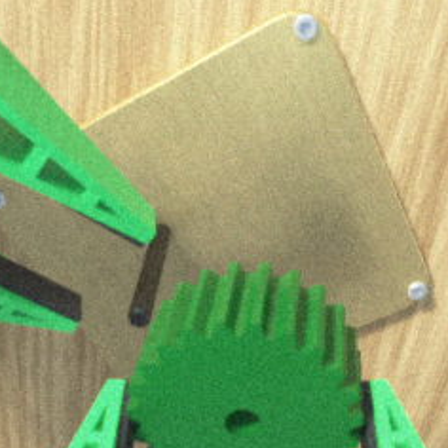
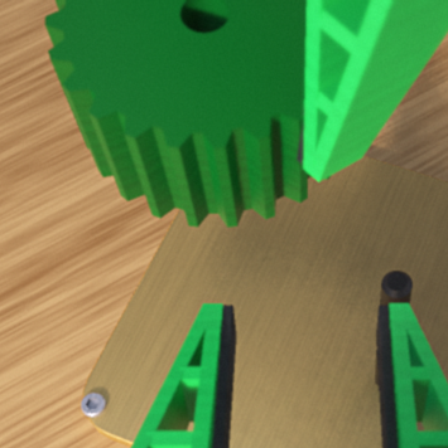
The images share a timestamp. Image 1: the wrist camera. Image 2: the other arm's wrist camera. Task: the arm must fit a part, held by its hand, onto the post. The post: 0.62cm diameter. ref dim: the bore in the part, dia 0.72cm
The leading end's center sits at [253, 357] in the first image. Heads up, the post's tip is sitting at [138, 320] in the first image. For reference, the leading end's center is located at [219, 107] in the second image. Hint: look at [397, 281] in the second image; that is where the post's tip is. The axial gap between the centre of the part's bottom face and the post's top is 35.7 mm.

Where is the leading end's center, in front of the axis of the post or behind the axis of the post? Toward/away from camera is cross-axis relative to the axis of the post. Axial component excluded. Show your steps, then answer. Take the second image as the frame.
The second image: leading end at [219, 107], post at [397, 281]
The first image: leading end at [253, 357], post at [138, 320]
Let g be the gap along the axis, d the offset away from the second image's camera, and s the offset to the right in the second image
s ≈ -30.3 mm
In the second image it looks 26.1 mm out along the axis: 0.47 g + 0.87 d + 0.16 s = 26.1
In the first image it looks 25.7 mm across the axis (right is positive): 0.94 d - 0.34 s = 25.7
Solving: g = 35.5 mm, d = 16.4 mm
Final answer: Behind

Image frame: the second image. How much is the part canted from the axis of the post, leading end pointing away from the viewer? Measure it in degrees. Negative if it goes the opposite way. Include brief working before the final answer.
If it were straight, the part would be seen about 40° from end-on
It's seen about 36° from end-on
Its tail end leans 40 - 36 = 4° toward the viewer, so its leading end points away from the viewer
Final answer: 4

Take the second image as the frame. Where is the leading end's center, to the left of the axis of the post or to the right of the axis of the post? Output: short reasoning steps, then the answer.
Leading end at [219, 107], post at [397, 281]
Gap along the axis ≈ 35.7 mm
Pushed straight on, it lands at [242, 220]
Its miss has a component of 150.5 px to the left
Scale that way ≈ 4.97 px/mm
Offset = 150.5 / 4.97 = 30.3 mm
Final answer: Left

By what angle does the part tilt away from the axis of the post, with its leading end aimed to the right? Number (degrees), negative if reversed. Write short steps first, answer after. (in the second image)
Leading end at [219, 107]
20 mm back along its center line: [206, 24]
If it were straight, that would be at [201, 18]
The difference has a component of 5.3 px to the right
At about 6.8 px/mm, that's 5.3 / 6.8 = 0.8 mm
Its tail end leans asin(0.8 / 20) = 2° that way, so its leading end points to the left
Final answer: -2

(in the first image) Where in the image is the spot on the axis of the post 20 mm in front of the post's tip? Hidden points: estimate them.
[126, 364]

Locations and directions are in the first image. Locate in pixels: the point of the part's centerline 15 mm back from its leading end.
[246, 400]

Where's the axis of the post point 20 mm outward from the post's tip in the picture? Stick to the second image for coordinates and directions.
[403, 228]

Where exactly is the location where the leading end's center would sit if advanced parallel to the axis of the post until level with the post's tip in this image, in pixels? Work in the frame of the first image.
[256, 275]

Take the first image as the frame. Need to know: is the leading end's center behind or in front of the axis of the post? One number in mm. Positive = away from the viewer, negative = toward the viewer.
-19.5

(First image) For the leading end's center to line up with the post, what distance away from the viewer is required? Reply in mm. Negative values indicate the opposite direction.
19.5
